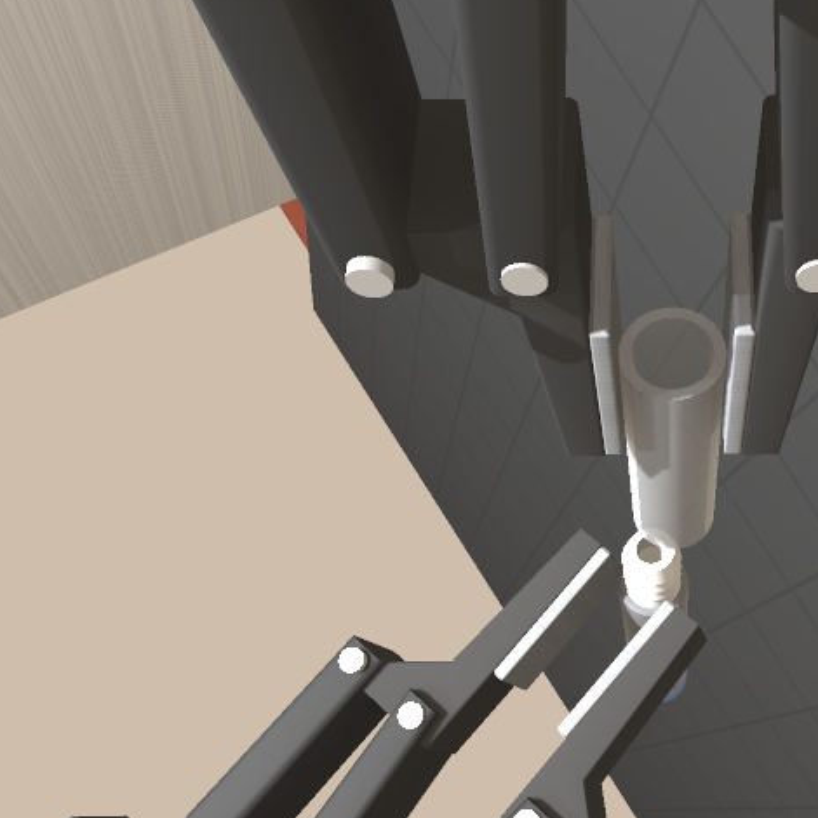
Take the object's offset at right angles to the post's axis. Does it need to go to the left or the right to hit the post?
left
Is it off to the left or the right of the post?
right
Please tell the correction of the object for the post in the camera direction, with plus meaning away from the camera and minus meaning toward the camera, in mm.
-6 mm
